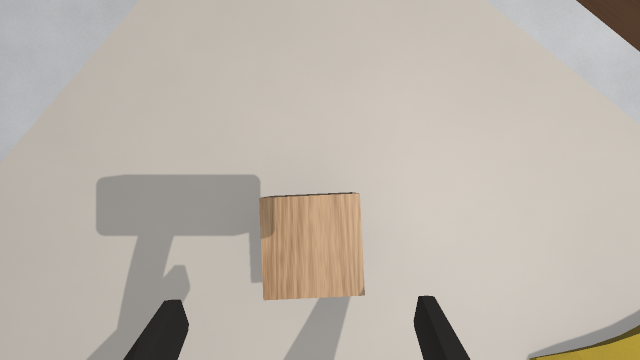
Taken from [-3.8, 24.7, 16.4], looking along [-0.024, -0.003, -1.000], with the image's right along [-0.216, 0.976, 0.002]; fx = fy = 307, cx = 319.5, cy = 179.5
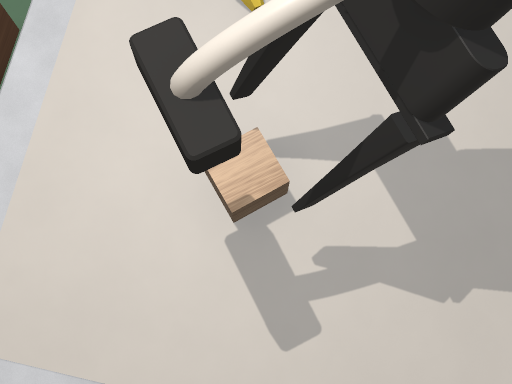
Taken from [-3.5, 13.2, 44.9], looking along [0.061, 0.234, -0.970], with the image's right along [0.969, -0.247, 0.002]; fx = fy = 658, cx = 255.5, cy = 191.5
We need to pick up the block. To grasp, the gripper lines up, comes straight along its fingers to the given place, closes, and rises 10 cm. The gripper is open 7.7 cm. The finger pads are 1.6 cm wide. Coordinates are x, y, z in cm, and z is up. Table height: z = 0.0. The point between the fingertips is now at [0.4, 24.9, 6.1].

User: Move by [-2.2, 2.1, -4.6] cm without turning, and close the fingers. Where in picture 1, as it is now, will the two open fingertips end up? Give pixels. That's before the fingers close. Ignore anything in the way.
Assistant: [280, 237] and [438, 235]

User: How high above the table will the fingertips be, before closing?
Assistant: 1.5 cm

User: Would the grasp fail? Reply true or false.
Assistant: true
